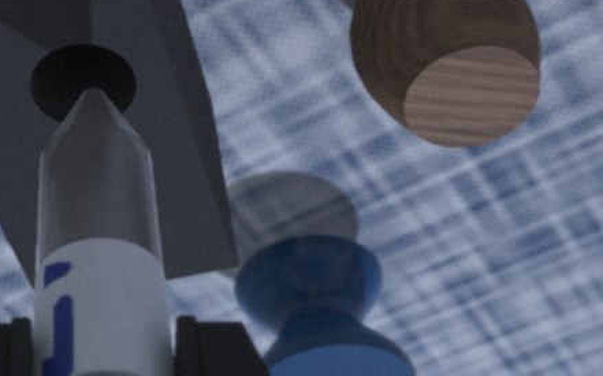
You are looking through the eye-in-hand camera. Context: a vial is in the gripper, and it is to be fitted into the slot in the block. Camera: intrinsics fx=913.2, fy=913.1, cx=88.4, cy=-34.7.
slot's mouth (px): (83, 86)
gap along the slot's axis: 4.2 mm
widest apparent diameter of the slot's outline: 107 px
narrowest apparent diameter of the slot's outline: 82 px
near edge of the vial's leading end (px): (93, 88)
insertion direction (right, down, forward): [0.00, -0.54, 0.84]
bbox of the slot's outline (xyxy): [29, 44, 136, 126]
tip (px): (93, 98)
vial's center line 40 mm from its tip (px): (102, 359)
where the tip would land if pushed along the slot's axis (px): (93, 78)

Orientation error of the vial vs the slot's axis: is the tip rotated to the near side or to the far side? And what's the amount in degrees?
0°

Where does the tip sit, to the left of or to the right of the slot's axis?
right

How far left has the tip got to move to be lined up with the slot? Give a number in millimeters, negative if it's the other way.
1.5

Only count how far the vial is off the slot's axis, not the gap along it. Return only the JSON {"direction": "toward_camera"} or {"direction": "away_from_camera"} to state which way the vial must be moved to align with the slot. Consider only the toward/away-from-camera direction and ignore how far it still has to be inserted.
{"direction": "away_from_camera"}

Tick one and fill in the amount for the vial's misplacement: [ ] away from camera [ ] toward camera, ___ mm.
Toward camera, 1.4 mm

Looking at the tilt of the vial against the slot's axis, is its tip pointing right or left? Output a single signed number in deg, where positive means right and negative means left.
-1

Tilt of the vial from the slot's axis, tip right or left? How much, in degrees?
left, 1°
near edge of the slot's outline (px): (83, 43)
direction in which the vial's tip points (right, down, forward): [-0.02, -0.54, 0.84]
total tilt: 1°
